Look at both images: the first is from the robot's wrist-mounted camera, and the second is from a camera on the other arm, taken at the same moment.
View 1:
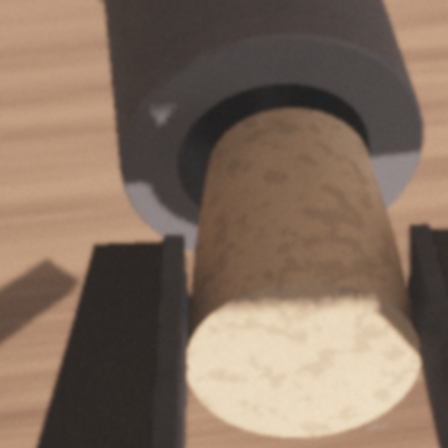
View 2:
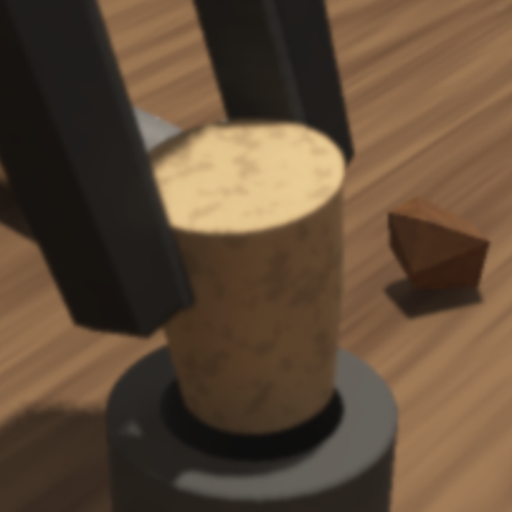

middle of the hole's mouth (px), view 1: (274, 158)
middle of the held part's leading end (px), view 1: (289, 171)
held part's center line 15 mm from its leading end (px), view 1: (296, 266)
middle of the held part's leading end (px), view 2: (258, 384)
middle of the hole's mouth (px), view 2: (252, 406)
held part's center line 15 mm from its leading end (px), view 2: (247, 278)
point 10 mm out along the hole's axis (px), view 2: (252, 334)
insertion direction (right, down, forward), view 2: [-0.03, 0.74, 0.67]
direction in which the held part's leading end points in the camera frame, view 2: [0.06, 0.69, 0.72]
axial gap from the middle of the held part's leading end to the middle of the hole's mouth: 2.4 mm
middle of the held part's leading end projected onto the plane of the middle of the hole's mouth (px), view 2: (258, 400)
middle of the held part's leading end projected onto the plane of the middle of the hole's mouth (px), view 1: (285, 157)

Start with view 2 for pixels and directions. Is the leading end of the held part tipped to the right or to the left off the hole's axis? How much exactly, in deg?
5.3 degrees right

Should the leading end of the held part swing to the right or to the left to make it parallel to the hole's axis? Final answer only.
left

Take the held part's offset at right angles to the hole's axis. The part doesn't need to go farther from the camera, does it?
No, it doesn't.

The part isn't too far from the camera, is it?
Yes, it is.

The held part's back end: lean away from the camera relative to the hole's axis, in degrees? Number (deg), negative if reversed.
-3.6

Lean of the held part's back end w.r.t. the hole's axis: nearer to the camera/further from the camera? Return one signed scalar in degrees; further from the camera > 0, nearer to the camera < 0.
-3.6

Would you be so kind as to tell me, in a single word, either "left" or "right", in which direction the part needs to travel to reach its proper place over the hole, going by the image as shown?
left

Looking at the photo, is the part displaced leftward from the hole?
No

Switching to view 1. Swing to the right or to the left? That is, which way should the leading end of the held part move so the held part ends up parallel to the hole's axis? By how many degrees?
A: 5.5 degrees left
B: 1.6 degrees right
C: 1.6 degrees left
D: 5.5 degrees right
A

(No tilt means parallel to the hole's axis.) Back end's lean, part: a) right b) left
b
